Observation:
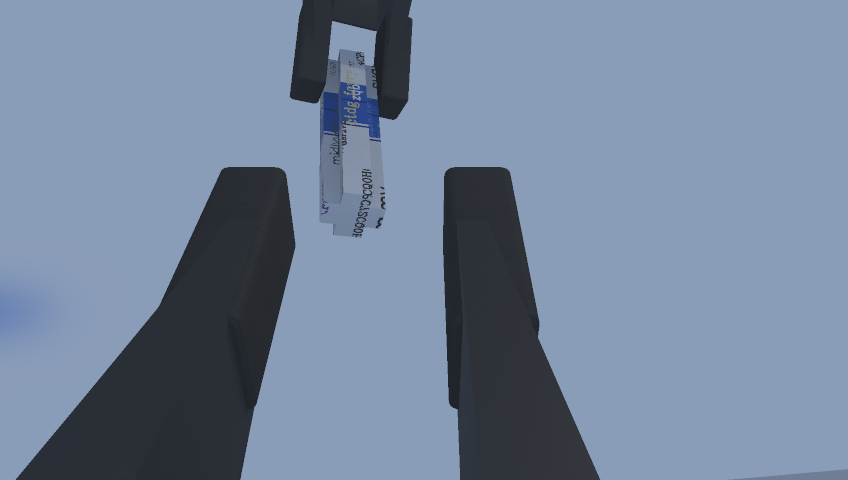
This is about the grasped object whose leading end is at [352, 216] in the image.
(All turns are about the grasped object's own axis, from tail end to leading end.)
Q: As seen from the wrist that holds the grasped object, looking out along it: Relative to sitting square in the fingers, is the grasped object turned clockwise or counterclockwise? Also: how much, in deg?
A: clockwise, 4.3°

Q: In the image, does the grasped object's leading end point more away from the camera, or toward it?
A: toward

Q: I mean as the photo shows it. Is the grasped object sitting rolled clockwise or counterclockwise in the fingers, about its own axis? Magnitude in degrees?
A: counterclockwise, 4.3°
